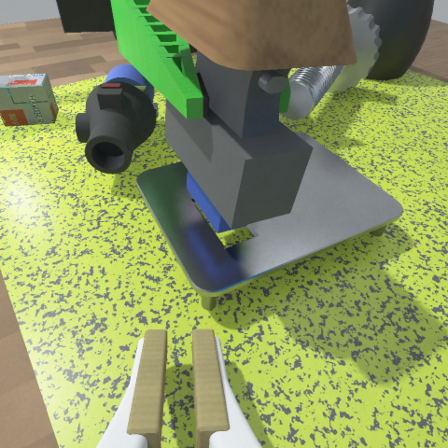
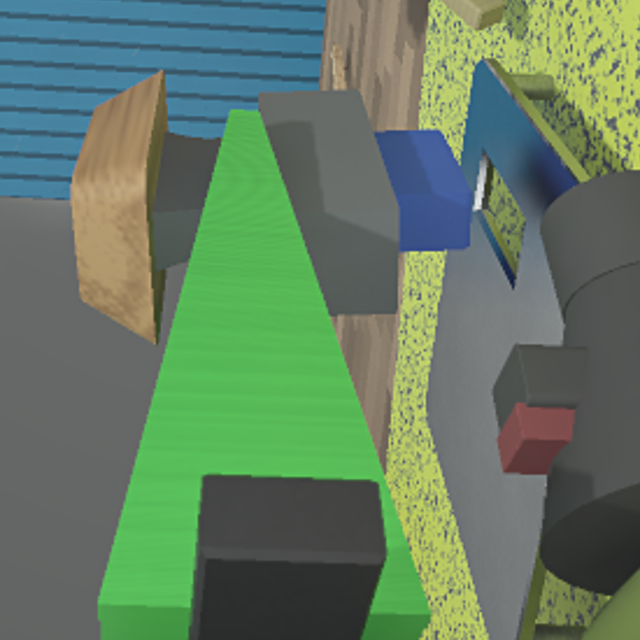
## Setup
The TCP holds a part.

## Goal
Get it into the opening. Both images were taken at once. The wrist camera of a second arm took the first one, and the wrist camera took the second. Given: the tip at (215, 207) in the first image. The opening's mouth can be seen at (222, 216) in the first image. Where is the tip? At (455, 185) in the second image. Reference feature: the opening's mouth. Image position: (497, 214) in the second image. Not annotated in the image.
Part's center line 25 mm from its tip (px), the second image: (313, 190)
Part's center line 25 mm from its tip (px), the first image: (225, 138)
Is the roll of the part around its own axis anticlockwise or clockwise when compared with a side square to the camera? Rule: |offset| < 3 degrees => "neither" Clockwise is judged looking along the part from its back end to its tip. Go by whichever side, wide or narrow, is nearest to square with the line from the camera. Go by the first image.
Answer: Anticlockwise
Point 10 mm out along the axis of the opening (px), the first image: (224, 194)
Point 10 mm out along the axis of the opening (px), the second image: (441, 211)
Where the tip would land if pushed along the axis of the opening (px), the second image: (498, 188)
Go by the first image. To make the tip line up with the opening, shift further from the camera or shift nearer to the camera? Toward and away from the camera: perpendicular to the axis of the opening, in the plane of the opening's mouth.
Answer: Further
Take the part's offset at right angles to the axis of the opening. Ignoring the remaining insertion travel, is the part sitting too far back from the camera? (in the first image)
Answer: No.
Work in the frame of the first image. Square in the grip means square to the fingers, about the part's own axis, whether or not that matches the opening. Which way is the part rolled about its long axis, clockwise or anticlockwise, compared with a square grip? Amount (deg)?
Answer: 16 degrees anticlockwise
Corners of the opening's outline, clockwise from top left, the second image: (483, 154), (523, 222), (513, 283), (475, 208)
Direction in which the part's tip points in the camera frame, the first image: [-0.10, 0.73, 0.67]
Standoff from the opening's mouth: 7.7 mm
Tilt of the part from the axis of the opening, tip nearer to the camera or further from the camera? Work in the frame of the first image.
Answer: Nearer
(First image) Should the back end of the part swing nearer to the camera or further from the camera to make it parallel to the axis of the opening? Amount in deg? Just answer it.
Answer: 3 degrees nearer
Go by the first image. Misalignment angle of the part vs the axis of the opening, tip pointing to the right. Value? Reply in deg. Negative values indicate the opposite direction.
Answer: -5
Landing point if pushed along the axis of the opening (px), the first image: (214, 223)
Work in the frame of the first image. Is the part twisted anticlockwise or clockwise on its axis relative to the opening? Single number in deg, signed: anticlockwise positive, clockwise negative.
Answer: -1
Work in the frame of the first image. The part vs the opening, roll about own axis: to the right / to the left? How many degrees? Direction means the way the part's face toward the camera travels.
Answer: 1 degree left
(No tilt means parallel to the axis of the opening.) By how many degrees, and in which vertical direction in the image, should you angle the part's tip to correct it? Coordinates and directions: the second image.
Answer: 5° down
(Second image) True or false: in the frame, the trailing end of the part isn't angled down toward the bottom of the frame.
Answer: False
